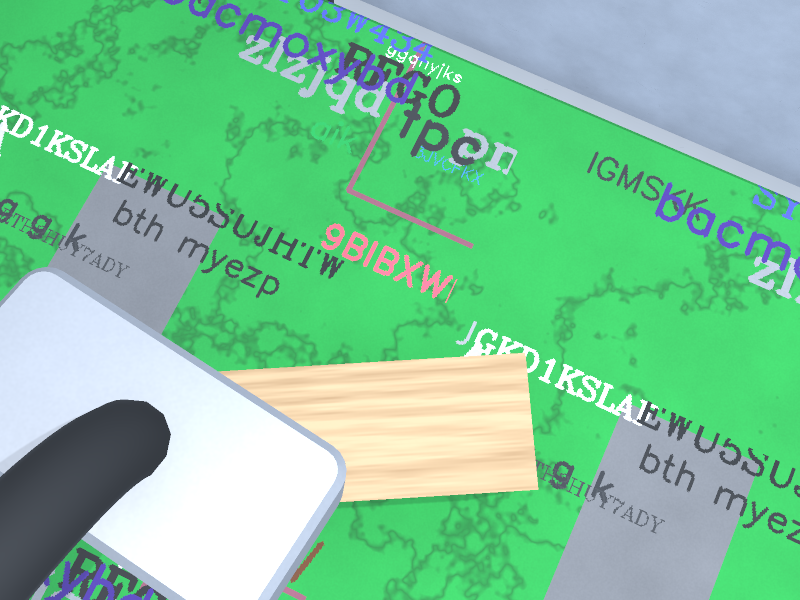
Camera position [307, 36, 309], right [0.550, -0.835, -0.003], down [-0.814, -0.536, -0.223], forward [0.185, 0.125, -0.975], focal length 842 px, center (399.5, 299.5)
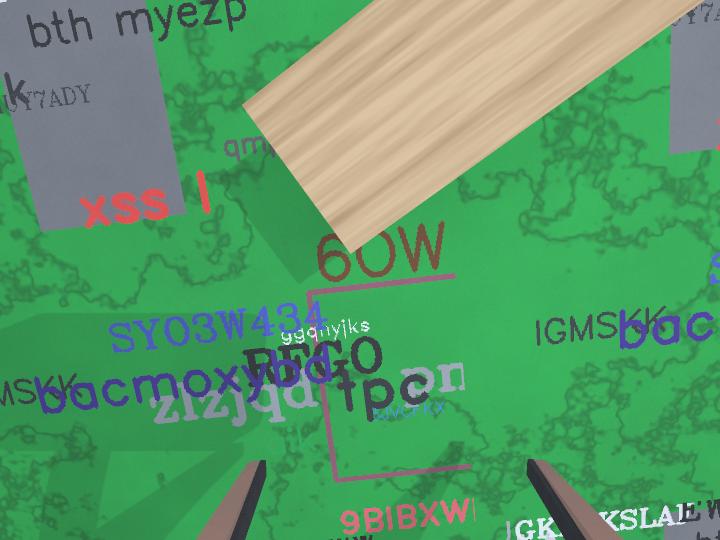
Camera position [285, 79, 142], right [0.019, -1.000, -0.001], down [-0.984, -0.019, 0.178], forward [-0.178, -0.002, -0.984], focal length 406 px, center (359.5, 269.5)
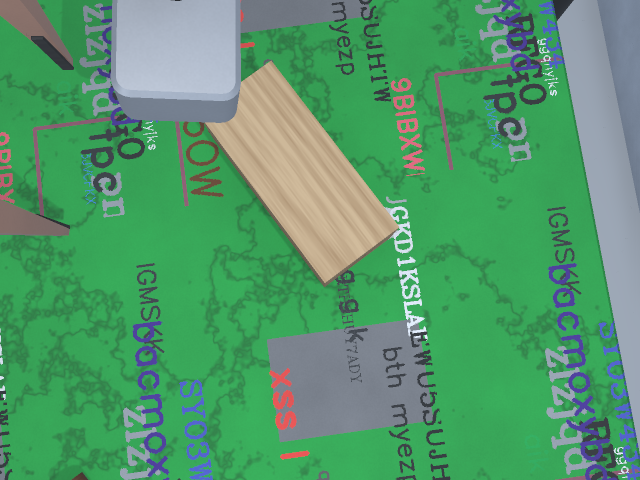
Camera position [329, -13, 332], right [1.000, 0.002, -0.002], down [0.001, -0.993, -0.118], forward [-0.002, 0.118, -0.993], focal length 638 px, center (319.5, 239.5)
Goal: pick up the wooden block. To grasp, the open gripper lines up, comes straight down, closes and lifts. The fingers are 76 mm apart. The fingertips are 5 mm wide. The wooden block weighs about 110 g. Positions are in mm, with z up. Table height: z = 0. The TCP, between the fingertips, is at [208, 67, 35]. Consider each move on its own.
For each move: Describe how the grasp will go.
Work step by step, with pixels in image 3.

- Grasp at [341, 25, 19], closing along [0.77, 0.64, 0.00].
Open fingertips: [285, 286] and [403, 189]
Their height above the table: 19 mm
Way in: clear.
The fingers overlap it by 24 mm from their tips.
Width at the pads: 42 mm
Once gripped, the pads press on it head-on.
Weight: about 110 g
Center of mass: [299, 179], 36 mm horizontally from the middle of where it's gripped
The pads can hold that.
Answer: It's held firmly, and lifts cleanly.

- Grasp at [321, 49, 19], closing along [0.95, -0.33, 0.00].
Open fingertips: [233, 166] and [376, 215]
Their height above the table: 19 mm
Way in: a finger hits the wooden block at [382, 205].
Answer: A finger hits the wooden block on the way in.

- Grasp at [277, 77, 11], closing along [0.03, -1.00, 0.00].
Open fingertips: [220, 69] and [221, 212]
Their height above the table: 11 mm
Way in: clear.
The fingers overlap it by 32 mm from their tips.
They meet a corner or a slope.
That's too steep for friction to hold.
Answer: It slips out as the fingers close.
